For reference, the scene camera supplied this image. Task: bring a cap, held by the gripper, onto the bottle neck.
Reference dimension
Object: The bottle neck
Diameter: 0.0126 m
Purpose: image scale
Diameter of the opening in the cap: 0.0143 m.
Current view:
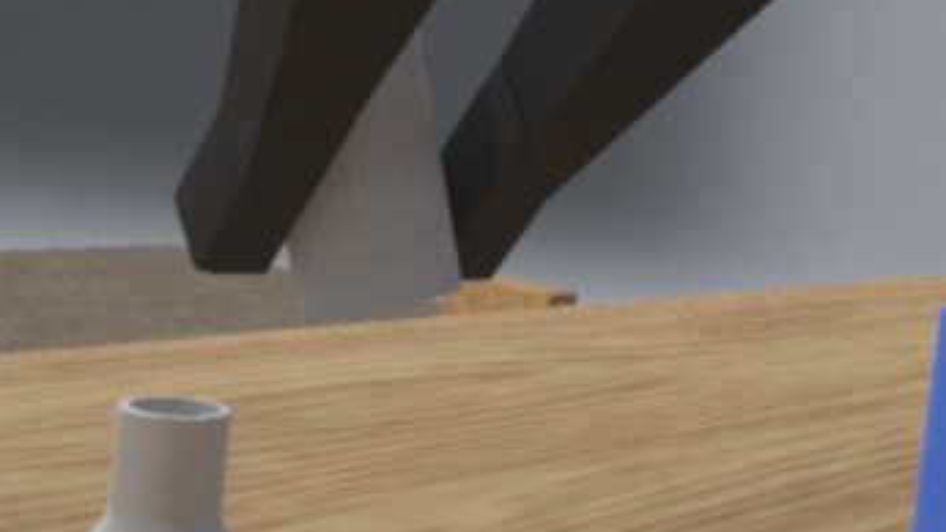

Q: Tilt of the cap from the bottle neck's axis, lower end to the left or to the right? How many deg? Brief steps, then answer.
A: Lower end at [381, 301]
10 mm back along its center line: [367, 220]
If it were straight, that would be at [390, 220]
The difference has a component of 22.3 px to the left
At about 8.4 px/mm, that's 22.3 / 8.4 = 2.7 mm
Its tail end leans asin(2.7 / 10) = 16° that way, so its lower end points to the right
=> right, 16°
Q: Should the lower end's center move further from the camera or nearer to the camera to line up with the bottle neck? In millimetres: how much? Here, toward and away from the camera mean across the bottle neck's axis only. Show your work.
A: Lower end at [381, 301], bottle neck at [175, 406]
Gap along the axis ≈ 12.0 mm
Pushed straight on, it lands at [371, 399]
Its miss has a component of 23.2 px further from the camera
Scale that way ≈ 1.65 px/mm
Offset = 23.2 / 1.65 = 14.1 mm
=> nearer, 14.1 mm
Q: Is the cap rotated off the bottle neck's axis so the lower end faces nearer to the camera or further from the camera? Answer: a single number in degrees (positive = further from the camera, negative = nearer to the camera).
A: -3
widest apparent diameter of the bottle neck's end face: 114 px
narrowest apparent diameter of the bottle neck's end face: 22 px
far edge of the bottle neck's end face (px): [178, 396]
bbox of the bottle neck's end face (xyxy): [118, 395, 232, 418]
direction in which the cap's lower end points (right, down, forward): [0.16, 0.98, 0.08]
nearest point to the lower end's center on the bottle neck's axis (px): [185, 302]
